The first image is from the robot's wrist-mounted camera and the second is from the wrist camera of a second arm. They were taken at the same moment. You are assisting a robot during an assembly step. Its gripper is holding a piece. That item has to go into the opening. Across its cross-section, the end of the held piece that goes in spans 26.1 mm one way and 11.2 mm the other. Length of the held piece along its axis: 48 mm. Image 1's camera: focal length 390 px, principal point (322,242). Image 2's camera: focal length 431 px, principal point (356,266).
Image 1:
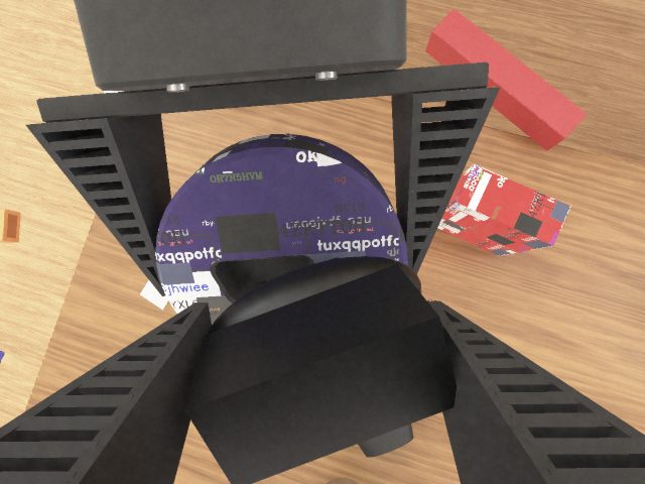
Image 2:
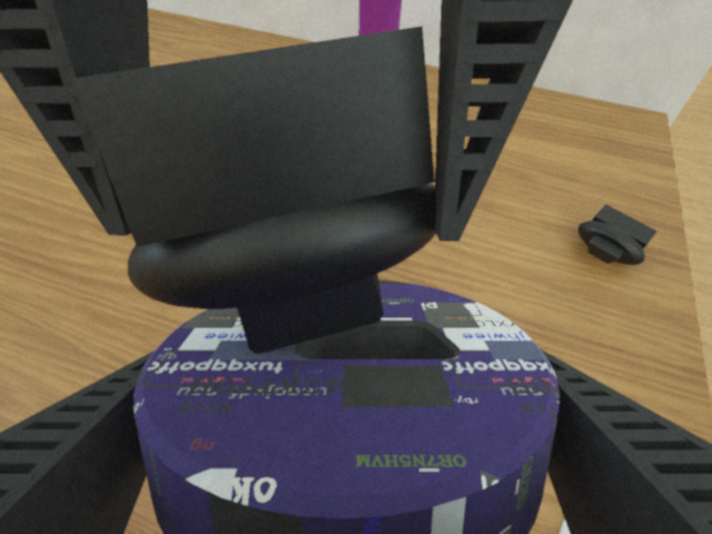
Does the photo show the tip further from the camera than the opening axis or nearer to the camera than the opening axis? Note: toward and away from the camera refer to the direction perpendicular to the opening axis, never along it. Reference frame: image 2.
further
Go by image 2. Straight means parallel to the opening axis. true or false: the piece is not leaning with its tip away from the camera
false
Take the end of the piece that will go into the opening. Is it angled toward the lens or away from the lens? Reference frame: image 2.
Away from the lens
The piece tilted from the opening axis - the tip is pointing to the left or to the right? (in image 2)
right
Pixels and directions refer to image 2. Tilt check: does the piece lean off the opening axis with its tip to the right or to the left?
right
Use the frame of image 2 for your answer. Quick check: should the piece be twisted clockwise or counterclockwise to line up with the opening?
clockwise
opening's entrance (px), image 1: (264,281)
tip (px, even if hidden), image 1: (304,286)
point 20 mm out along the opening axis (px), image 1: (254,323)
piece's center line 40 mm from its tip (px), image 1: (324,376)
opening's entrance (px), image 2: (376,337)
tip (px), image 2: (315,324)
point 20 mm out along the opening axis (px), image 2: (377,240)
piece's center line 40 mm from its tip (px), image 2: (268,114)
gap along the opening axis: 2 mm
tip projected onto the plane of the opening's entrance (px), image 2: (315,335)
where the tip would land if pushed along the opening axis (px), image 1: (304,282)
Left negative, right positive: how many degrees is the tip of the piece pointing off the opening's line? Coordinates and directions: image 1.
-7°
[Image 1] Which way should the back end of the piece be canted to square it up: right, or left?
It should be canted left.
